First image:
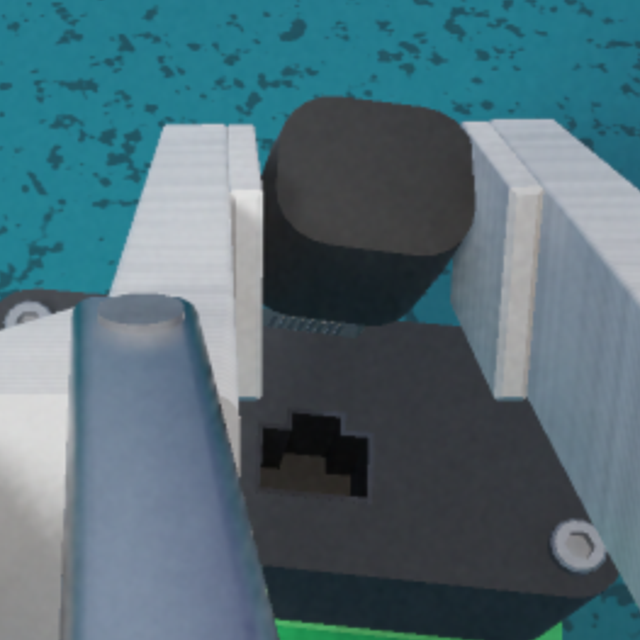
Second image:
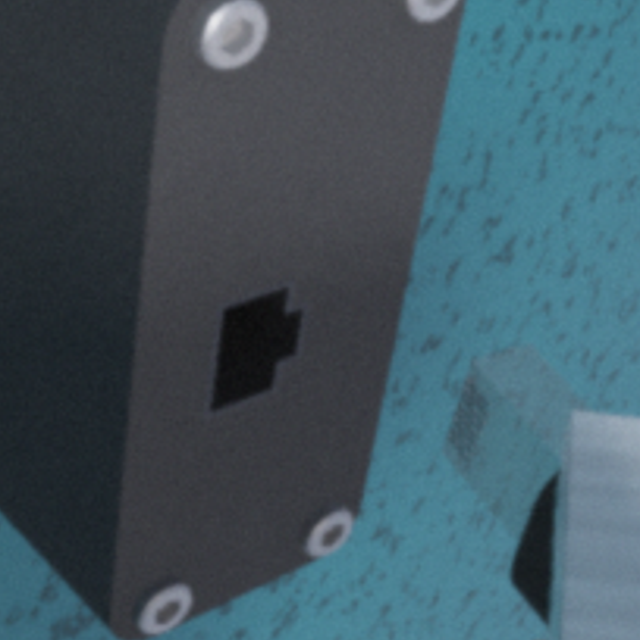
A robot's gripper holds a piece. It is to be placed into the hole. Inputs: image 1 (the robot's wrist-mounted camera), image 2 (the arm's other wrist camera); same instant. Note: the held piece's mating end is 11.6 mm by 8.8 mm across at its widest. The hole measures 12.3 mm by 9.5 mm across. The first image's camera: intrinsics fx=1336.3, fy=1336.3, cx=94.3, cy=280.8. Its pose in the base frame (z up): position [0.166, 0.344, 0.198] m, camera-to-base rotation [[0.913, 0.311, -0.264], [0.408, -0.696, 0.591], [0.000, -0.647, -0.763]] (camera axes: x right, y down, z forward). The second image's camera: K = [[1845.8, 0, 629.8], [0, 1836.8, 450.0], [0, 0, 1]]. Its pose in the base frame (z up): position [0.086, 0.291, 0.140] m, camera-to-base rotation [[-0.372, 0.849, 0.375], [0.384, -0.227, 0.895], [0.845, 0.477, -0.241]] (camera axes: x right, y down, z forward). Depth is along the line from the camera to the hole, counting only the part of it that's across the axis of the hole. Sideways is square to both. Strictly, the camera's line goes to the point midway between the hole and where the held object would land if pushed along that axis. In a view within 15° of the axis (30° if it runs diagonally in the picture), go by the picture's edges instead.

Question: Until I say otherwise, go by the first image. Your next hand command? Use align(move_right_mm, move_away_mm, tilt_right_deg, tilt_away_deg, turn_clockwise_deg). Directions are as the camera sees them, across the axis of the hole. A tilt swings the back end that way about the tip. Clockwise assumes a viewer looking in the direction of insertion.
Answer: align(6.4, -10.2, -5, 5, -1)
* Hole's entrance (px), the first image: (314, 462)
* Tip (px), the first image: (304, 302)
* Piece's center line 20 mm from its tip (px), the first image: (342, 234)
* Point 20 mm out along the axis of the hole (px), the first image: (337, 401)
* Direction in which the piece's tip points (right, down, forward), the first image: [-0.03, 0.33, 0.94]
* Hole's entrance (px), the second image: (248, 350)
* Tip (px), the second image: (483, 396)
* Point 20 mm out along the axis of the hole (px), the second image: (388, 477)
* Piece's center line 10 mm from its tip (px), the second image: (548, 470)
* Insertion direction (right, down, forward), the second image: [-0.70, -0.58, 0.42]
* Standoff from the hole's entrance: 18.9 mm
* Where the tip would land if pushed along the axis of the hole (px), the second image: (351, 283)
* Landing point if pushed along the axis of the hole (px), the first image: (286, 368)

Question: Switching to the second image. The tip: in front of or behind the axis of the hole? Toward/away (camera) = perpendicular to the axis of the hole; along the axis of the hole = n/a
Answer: Behind

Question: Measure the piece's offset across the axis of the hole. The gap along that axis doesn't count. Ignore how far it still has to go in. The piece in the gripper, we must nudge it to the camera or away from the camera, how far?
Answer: To the camera, 4.9 mm.
